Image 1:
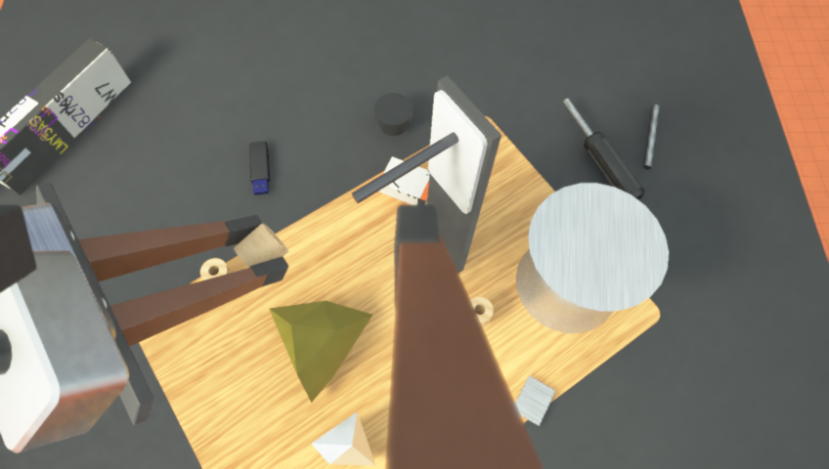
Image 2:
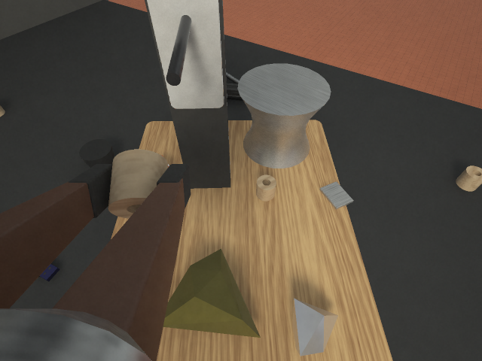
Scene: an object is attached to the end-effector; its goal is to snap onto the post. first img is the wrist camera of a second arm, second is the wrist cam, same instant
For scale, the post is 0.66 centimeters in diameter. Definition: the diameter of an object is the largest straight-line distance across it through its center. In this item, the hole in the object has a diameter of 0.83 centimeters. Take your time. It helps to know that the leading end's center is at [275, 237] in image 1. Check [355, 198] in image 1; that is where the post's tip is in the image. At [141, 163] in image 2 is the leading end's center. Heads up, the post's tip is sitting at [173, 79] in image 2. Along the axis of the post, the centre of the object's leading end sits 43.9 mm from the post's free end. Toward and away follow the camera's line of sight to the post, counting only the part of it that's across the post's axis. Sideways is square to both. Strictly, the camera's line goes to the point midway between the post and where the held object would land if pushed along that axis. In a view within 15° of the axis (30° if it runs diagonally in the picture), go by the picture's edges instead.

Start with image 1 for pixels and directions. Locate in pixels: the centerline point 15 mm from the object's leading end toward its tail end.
[253, 256]

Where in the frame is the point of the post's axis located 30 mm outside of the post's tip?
[305, 228]

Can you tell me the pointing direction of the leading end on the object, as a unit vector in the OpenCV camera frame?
[0.74, -0.66, 0.08]

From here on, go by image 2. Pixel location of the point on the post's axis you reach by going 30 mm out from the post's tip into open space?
[164, 120]

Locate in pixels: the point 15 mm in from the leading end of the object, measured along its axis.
[139, 198]

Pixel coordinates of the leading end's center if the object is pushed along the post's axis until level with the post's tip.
[158, 97]

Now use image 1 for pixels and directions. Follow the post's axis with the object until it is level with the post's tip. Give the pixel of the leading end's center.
[347, 194]

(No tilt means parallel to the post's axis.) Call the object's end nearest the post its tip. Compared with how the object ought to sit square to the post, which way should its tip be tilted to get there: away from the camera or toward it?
Away from the camera

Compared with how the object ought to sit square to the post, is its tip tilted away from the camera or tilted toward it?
Toward it

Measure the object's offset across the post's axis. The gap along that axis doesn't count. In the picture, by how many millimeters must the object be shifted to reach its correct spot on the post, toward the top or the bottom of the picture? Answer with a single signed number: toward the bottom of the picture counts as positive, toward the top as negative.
+4 mm

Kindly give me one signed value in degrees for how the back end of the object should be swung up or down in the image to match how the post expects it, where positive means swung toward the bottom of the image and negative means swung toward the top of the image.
-10°

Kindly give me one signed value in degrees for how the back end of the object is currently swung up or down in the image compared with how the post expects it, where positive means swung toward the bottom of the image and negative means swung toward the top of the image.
+10°

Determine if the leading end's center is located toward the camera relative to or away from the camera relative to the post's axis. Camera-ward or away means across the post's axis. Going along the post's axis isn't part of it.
Away
